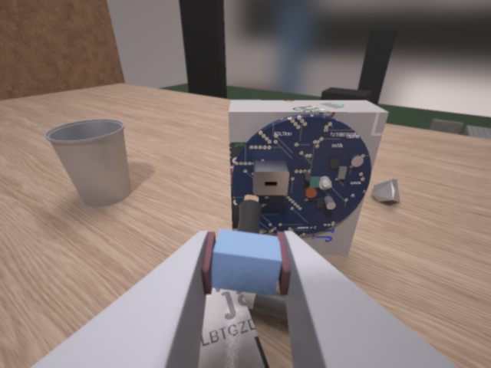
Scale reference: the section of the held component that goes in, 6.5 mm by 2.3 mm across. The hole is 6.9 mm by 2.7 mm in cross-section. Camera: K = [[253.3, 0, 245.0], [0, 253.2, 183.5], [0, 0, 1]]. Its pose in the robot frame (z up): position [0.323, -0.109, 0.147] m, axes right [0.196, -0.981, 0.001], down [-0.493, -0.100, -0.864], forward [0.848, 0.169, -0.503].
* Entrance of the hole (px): (270, 183)
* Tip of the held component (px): (251, 196)
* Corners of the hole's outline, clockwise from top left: (264, 181), (277, 181), (277, 185), (264, 185)
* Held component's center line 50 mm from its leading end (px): (246, 259)
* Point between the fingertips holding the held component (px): (245, 243)
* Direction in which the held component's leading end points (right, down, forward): [0.06, -0.34, 0.94]
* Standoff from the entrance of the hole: 17 mm
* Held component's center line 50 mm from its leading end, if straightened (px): (254, 281)
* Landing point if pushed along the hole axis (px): (251, 180)

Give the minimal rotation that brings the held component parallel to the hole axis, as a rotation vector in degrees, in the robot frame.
[2, -10, 3]

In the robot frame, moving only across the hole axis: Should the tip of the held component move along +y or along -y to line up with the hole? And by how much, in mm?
-y, 11 mm

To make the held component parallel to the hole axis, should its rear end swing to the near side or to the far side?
Far side

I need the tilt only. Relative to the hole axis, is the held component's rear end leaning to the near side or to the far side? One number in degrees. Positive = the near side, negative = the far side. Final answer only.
11

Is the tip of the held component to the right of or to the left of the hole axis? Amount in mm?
Left, 11 mm

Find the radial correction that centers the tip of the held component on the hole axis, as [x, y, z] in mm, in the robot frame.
[2.1, -10.8, -2.3]

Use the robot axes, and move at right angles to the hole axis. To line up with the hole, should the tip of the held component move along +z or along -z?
-z

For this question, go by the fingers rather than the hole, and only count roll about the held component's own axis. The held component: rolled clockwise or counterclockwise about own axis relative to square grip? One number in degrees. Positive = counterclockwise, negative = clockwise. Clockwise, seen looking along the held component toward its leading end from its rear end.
-7

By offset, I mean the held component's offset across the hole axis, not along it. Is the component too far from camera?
No
